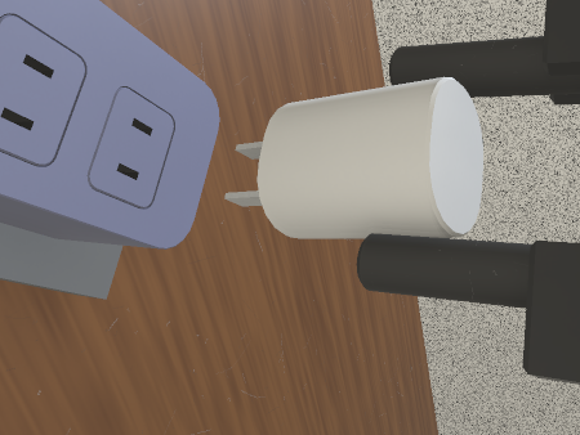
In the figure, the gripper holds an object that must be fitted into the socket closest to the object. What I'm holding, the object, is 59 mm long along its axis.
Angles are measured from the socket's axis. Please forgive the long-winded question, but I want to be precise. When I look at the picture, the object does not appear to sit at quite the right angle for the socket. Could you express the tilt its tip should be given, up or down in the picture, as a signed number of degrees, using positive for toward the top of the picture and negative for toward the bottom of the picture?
+5°
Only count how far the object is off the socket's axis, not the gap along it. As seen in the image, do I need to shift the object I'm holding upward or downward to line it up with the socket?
upward
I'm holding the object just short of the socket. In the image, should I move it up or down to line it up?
up
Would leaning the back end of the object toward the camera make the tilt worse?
Yes
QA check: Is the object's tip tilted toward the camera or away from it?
The tip is tilted 8° away from the camera.
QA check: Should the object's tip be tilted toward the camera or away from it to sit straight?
The tip should be tilted 8° toward the camera.
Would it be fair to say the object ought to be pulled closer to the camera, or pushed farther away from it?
pulled
